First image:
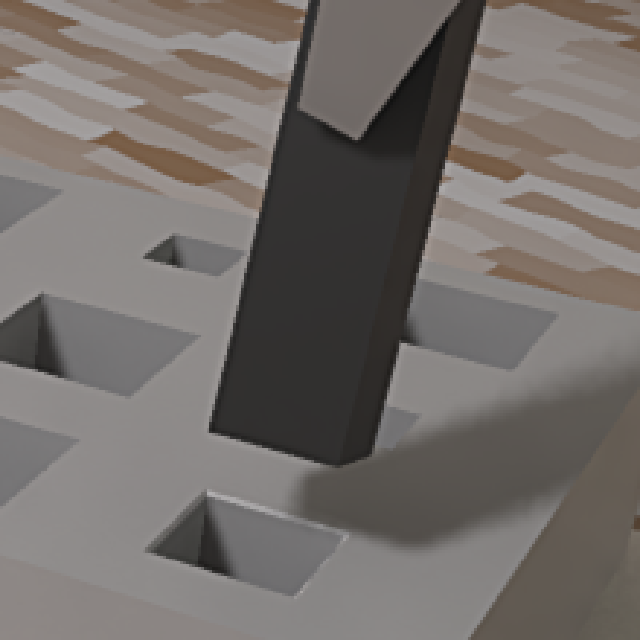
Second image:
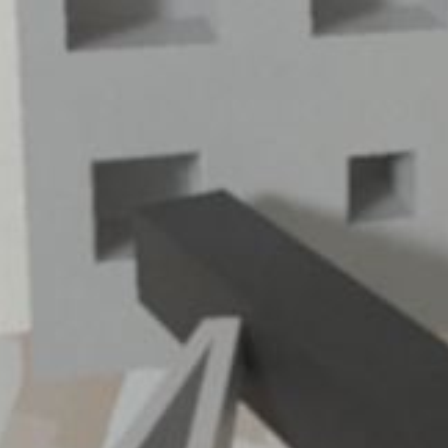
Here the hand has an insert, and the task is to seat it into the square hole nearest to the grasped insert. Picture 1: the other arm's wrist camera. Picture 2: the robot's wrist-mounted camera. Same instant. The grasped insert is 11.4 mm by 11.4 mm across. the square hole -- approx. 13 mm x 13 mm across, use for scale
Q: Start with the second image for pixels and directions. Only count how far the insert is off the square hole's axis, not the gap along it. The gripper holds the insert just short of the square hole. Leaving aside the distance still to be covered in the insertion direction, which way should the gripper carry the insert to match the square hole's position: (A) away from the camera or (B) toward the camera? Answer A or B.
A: B

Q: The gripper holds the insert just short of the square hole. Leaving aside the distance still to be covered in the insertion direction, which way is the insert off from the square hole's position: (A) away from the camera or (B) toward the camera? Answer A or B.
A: A

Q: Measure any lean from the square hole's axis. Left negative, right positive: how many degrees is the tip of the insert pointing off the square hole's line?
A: -17°

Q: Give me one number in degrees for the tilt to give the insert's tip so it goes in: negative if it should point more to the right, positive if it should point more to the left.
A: -17°

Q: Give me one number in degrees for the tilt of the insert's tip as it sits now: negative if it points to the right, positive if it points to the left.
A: +17°

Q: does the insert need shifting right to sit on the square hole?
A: no

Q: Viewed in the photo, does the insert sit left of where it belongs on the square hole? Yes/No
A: No
